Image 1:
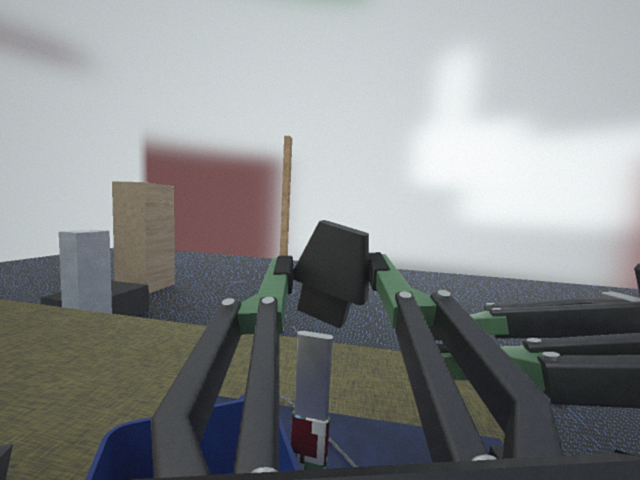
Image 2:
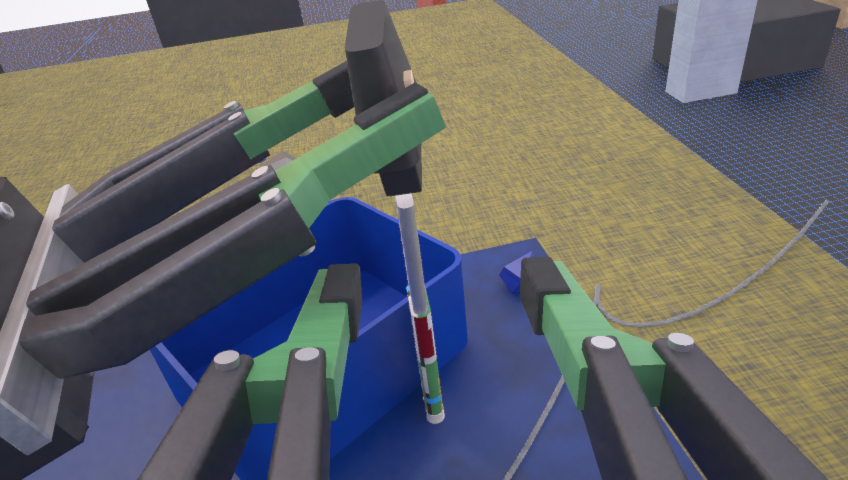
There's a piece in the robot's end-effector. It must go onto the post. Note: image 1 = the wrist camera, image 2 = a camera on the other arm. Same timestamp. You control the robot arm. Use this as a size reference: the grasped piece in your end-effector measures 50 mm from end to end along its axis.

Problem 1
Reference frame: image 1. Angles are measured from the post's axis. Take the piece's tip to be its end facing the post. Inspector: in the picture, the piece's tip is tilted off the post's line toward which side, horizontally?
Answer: Left

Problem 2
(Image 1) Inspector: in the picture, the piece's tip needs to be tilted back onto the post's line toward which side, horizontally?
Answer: Right

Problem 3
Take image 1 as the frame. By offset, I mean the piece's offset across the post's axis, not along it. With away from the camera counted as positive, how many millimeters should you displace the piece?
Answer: -0.9 mm

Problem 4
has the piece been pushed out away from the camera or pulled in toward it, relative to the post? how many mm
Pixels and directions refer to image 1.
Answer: pushed out away from the camera, 0.9 mm

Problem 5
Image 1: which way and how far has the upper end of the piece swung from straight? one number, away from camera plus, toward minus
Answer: -9°

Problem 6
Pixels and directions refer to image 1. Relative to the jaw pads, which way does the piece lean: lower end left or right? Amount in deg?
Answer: 14° left

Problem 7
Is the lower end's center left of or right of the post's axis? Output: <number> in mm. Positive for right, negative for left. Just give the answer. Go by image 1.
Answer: 3.0

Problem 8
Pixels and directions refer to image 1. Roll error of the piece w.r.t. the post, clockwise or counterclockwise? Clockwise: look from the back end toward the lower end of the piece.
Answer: Clockwise

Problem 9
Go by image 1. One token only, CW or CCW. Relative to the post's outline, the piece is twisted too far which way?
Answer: CW

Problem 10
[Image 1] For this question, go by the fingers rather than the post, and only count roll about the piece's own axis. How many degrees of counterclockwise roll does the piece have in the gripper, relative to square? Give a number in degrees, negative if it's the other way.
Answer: -26
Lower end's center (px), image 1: (321, 315)
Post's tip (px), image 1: (315, 334)
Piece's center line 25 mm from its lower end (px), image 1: (332, 273)
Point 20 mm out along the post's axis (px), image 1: (317, 299)
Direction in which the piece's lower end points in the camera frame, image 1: [-0.22, 0.94, 0.26]
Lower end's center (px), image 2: (404, 167)
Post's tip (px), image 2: (403, 193)
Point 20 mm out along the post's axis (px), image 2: (395, 139)
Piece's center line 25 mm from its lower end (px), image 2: (387, 104)
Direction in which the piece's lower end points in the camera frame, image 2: [0.18, 0.66, 0.73]
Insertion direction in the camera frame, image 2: [0.10, 0.81, 0.58]
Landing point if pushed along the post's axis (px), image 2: (408, 196)
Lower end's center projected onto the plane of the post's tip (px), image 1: (320, 334)
